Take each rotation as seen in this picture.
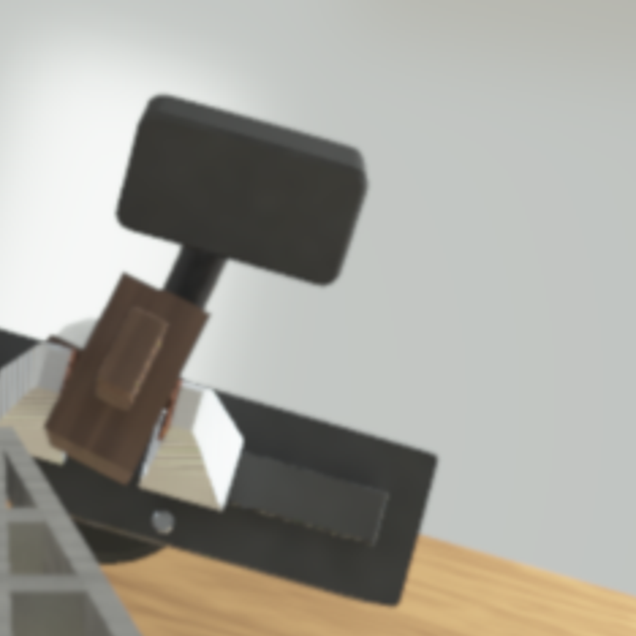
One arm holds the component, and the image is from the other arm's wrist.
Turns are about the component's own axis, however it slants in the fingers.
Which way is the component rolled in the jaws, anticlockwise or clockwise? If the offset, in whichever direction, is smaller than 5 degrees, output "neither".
clockwise
